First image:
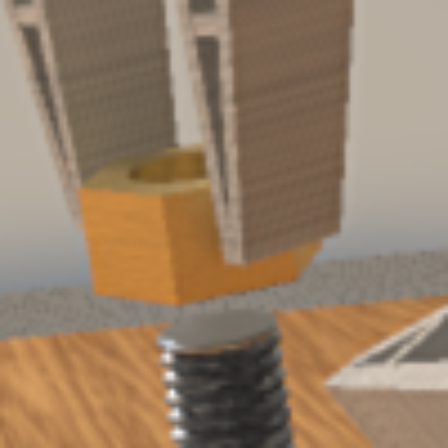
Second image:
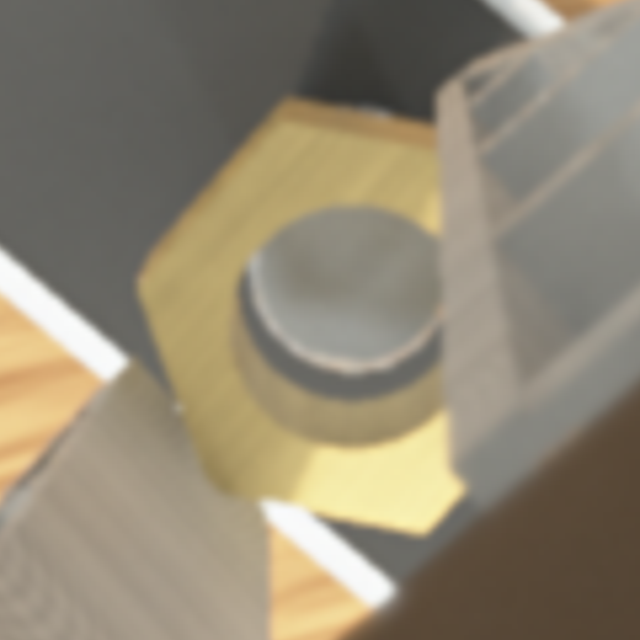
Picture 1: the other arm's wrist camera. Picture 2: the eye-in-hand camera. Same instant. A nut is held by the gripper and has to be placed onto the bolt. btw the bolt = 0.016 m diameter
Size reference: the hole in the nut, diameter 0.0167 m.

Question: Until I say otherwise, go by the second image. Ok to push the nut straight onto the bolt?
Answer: Yes. It's lined up and straight, so push it straight on.
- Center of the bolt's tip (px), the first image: [217, 326]
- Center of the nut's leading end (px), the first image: [209, 271]
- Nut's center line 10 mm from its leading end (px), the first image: [198, 193]
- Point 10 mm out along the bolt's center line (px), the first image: [206, 250]
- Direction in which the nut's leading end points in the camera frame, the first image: [0.15, 0.94, 0.30]
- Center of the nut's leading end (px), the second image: [352, 288]
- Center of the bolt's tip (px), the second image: [352, 270]
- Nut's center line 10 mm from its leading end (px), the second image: [353, 316]
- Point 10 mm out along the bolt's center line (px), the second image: [352, 296]
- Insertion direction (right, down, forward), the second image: [-0.01, -0.06, 1.00]
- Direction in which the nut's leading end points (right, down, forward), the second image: [-0.01, -0.05, 1.00]
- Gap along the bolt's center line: 7 mm
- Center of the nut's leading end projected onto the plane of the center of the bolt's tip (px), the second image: [352, 270]
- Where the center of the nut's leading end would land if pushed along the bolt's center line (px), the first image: [217, 326]
